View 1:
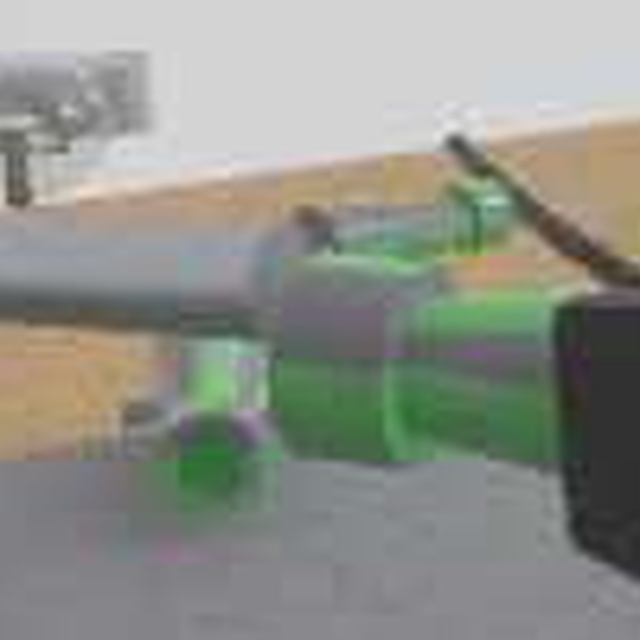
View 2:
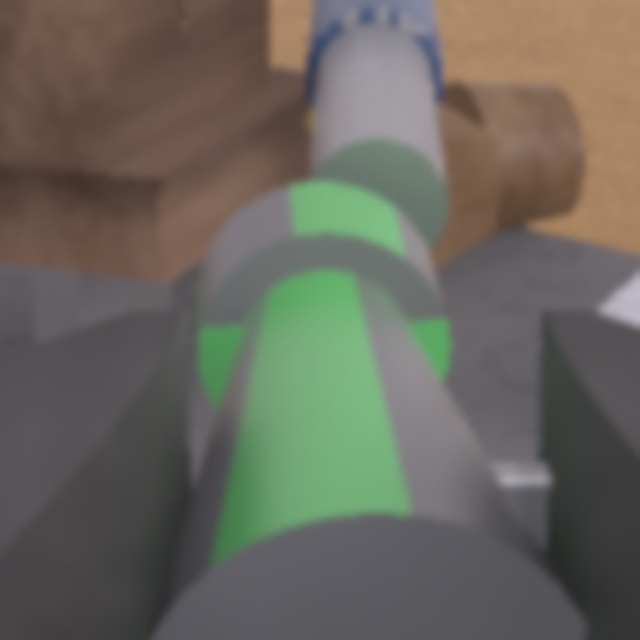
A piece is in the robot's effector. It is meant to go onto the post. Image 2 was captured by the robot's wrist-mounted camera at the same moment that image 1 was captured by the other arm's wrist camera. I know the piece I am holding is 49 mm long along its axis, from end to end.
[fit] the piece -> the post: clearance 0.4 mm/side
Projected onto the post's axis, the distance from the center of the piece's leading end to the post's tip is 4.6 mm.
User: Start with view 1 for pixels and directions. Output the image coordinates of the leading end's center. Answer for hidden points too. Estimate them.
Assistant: [313, 354]

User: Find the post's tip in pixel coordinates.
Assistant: [283, 282]

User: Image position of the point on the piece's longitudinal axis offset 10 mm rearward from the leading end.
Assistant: [435, 368]

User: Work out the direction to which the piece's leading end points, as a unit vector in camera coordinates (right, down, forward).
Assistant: [-0.91, -0.08, 0.42]

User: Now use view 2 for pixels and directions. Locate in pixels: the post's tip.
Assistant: [376, 206]

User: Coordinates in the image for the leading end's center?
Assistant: [317, 291]

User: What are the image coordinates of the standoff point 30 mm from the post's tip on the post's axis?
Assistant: [380, 370]

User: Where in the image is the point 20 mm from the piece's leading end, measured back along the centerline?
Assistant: [333, 428]

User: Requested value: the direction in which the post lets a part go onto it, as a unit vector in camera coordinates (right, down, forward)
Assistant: [0.00, -0.28, 0.96]

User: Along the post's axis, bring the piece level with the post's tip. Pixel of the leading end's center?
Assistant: [319, 269]

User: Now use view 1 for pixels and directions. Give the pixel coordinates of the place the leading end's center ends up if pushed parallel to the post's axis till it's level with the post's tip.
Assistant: [262, 350]

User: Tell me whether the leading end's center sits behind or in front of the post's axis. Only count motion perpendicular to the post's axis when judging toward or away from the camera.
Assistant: in front

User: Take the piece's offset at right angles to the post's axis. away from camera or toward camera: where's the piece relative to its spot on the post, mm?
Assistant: toward camera, 2.4 mm

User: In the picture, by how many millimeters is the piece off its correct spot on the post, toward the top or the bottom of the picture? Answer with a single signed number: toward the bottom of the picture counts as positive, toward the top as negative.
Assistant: +5.4 mm

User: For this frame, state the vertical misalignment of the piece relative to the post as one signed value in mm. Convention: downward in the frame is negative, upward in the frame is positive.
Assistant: -5.4 mm

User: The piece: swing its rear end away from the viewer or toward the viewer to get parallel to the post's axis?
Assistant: toward

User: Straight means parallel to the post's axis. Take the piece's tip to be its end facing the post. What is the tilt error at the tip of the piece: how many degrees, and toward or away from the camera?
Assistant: 5° toward the camera

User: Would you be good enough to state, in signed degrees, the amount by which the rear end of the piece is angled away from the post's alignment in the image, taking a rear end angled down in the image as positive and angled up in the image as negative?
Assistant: +2°

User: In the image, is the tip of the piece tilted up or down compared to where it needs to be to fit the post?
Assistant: up
